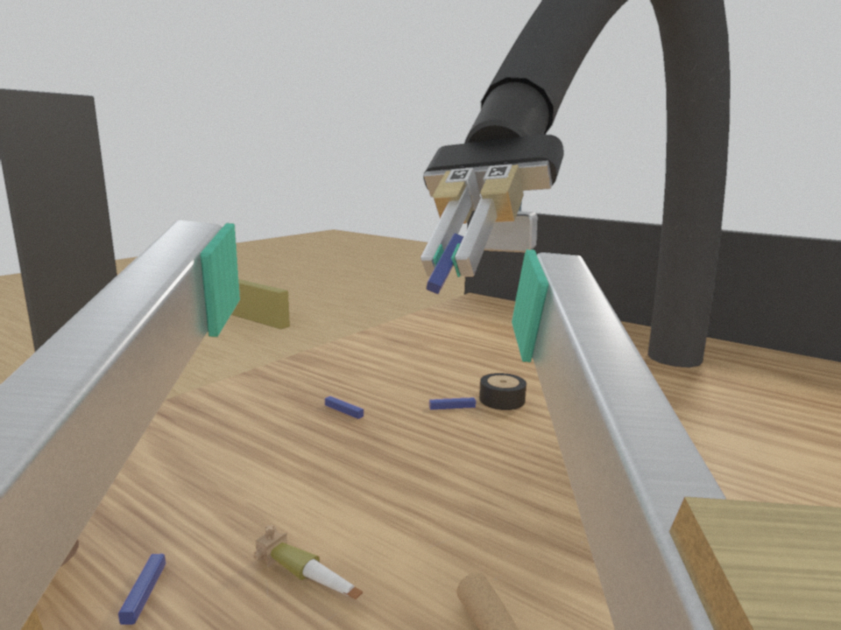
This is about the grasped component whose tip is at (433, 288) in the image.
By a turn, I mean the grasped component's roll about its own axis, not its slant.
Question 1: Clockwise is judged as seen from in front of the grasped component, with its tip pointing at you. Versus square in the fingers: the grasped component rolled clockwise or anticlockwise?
Clockwise
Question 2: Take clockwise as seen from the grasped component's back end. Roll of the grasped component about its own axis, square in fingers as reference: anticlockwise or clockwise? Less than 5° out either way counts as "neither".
Anticlockwise
